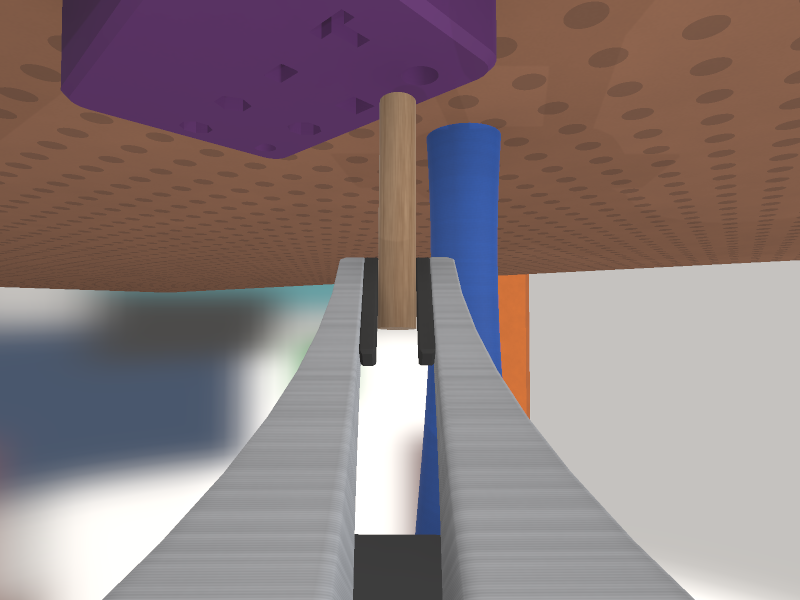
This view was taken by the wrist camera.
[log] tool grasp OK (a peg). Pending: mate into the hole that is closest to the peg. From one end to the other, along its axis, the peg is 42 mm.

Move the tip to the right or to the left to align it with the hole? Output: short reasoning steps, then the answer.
Tip at [397, 102], hole at [419, 76]
Gap along the axis ≈ 5.0 mm
Pushed straight in, it lands at [397, 75]
Its miss has a component of 21.9 px to the left
Scale that way ≈ 5.43 px/mm
Offset = 21.9 / 5.43 = 4.0 mm
So: right
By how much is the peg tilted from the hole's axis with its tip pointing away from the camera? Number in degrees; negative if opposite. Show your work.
Tip at [397, 102]
30 mm back along its center line: [397, 262]
If it were straight, that would be at [398, 265]
The difference has a component of 2.0 px nearer to the camera
At about 0.6 px/mm, that's 2.0 / 0.6 = 3.3 mm
Its back end leans asin(3.3 / 30) = 6° that way, so its tip points further from the camera
So: 6
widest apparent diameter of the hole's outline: 38 px
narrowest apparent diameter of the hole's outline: 19 px
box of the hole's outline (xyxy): [401, 66, 438, 85]
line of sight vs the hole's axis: 63°
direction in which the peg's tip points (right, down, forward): [0.00, -0.99, 0.13]
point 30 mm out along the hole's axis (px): [420, 238]
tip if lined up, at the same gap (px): [419, 102]
